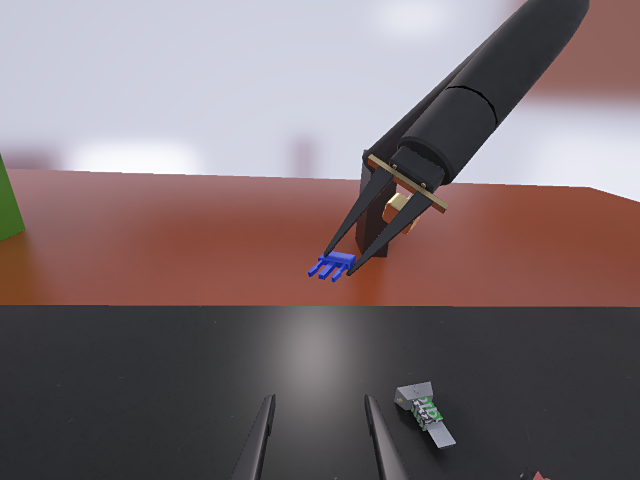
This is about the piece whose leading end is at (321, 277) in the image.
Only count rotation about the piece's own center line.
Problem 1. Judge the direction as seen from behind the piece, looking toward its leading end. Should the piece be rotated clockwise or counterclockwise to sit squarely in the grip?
Counterclockwise
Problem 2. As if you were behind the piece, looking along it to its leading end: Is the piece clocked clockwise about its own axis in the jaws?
Yes
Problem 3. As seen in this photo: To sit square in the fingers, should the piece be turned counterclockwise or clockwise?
Clockwise
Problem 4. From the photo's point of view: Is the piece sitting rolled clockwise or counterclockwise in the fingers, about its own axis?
Counterclockwise
